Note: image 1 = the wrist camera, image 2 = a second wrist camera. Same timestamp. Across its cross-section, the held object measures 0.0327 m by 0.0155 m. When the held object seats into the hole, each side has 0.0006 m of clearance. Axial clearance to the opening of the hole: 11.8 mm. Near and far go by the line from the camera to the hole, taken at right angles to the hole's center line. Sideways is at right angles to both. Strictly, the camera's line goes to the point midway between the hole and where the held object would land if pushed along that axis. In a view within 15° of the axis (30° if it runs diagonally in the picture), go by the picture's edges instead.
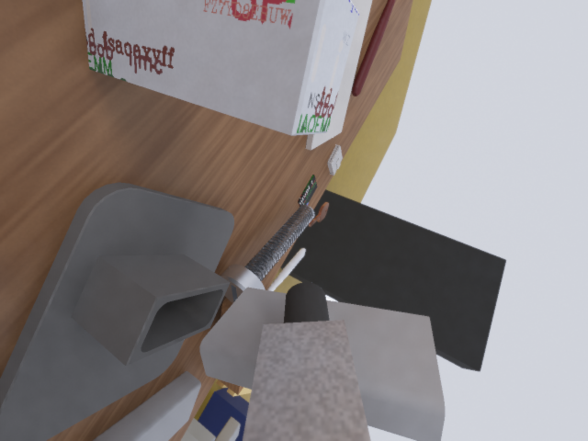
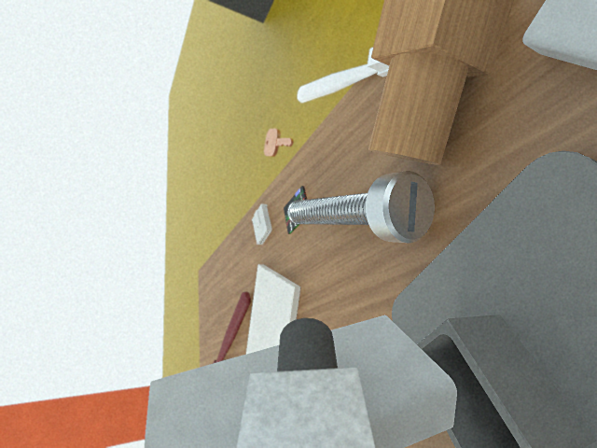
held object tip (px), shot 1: x=230, y=326
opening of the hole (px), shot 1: x=189, y=316
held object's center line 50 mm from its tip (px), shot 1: x=364, y=356
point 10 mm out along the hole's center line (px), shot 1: x=209, y=330
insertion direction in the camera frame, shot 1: [-0.87, -0.38, 0.33]
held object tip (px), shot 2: x=413, y=364
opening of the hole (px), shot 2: x=460, y=399
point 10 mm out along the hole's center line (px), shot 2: x=437, y=405
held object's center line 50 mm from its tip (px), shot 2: x=239, y=423
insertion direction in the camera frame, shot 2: [0.87, 0.09, 0.49]
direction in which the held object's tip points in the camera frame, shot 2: [0.94, -0.17, 0.28]
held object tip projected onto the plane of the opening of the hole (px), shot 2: x=440, y=360
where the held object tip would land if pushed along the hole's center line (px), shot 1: x=207, y=311

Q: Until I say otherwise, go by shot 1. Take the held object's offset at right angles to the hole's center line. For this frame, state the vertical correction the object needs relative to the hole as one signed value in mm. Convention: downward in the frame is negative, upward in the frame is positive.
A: -4.9 mm

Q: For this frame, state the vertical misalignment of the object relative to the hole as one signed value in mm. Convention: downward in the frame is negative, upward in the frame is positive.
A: +4.9 mm

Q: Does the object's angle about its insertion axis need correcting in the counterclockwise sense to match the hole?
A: No.

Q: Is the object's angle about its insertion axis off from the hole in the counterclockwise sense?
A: Yes.

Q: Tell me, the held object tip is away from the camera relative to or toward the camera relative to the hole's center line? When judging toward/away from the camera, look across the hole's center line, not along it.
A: away

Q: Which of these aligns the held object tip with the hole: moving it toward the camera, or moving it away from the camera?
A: toward
